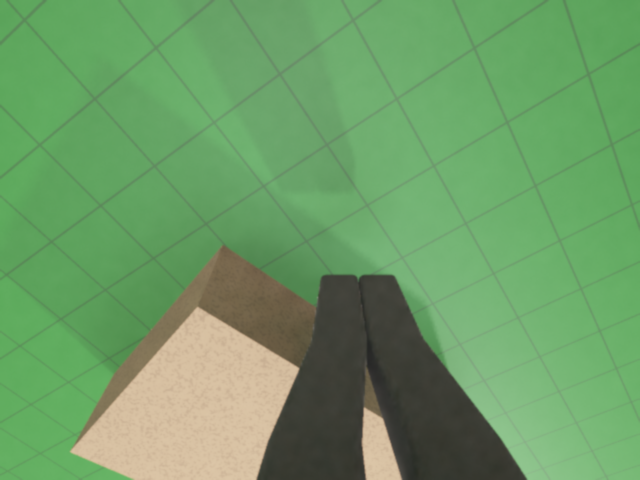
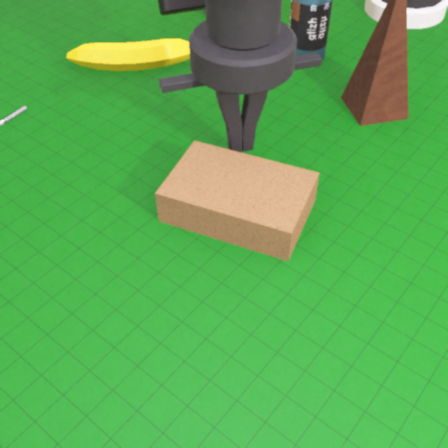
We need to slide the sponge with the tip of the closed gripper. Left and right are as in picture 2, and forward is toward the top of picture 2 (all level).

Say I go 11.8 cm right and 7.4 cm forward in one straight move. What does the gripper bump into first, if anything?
The wooden pyramid
